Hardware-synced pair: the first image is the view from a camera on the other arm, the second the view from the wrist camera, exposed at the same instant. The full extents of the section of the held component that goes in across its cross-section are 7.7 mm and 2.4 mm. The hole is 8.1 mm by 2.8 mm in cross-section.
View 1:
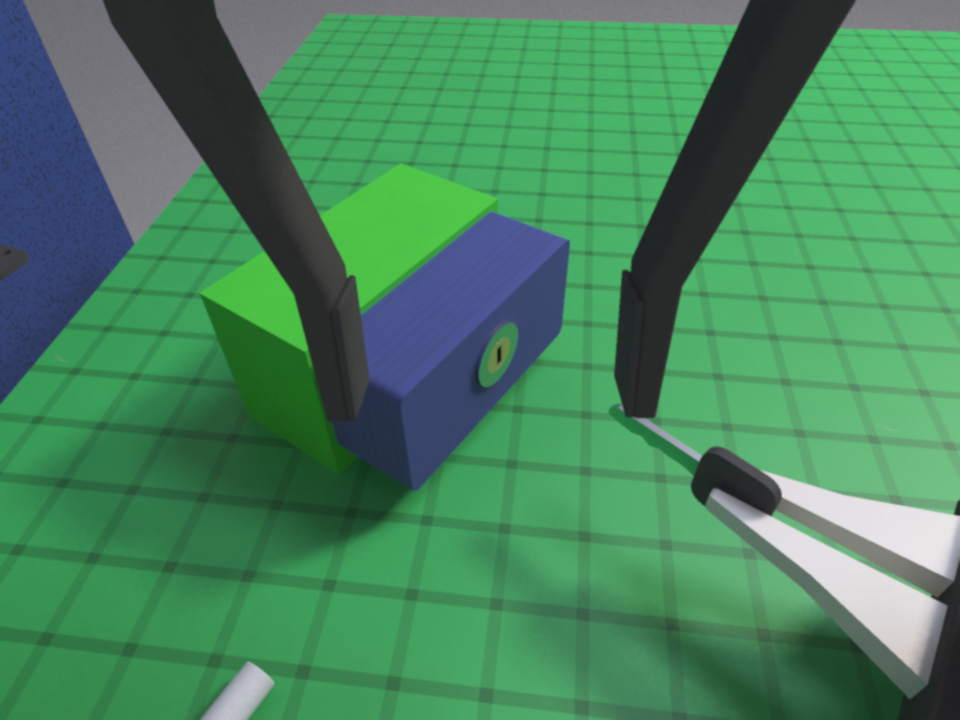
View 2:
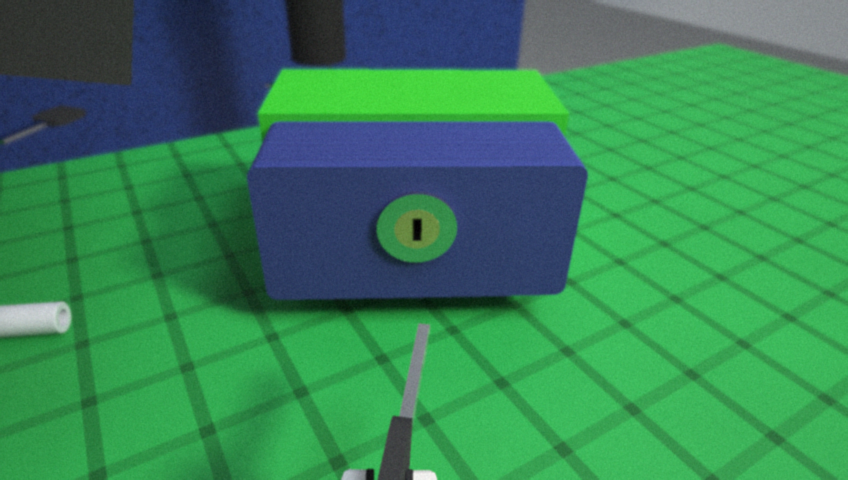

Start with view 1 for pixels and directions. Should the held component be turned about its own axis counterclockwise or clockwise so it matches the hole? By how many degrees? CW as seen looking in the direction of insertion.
2 degrees counterclockwise
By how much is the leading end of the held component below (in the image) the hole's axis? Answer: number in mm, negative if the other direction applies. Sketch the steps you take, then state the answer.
Tip at [611, 408], hole at [499, 355]
Gap along the axis ≈ 43.5 mm
Pushed straight in, it lands at [499, 355]
Its miss has a component of 0.1 px toward the top of the picture
Scale that way ≈ 2.86 px/mm
Offset = 0.1 / 2.86 = 0.0 mm
Answer: 0.0
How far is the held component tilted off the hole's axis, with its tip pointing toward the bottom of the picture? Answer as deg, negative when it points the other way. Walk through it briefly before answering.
Tip at [611, 408]
50 mm back along its center line: [752, 503]
If it were straight, that would be at [765, 482]
The difference has a component of 24.2 px toward the bottom of the picture
At about 3.48 px/mm, that's 24.2 / 3.48 = 7.0 mm
Its rear end leans asin(7.0 / 50) = 8° that way, so its tip points toward the top of the picture
Answer: -8
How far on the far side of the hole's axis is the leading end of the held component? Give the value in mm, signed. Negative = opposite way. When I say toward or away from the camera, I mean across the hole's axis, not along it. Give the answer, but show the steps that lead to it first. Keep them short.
View 1: tip at [611, 408], hole at [499, 355]
View 2: tip at [424, 327], hole at [417, 229]
Let g be the gap along the axis, d the offset away from view 1's camera, and s the offset downward in view 1
s ≈ 0.0 mm
In view 1 it looks 40.0 mm out along the axis: 0.92 g + 0.39 d = 40.0
In view 2 it looks 0.0 mm across the axis (right is positive): 0.58 d - 0.81 s = 0.0
Solving: g = 43.5 mm, d = 0.0 mm
Answer: 0.0
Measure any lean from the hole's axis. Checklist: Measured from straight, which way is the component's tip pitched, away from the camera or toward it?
The tip is pitched 7° away from the camera.
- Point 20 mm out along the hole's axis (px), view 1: [548, 378]
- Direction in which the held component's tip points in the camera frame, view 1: [-0.70, -0.50, 0.51]
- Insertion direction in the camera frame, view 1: [-0.82, -0.40, 0.41]
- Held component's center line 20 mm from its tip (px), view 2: [412, 393]
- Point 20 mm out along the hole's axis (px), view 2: [420, 268]
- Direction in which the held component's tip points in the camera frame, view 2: [0.13, -0.54, 0.83]
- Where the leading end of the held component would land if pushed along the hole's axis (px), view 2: [417, 229]
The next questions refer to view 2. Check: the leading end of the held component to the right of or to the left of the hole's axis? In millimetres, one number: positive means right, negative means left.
0.0
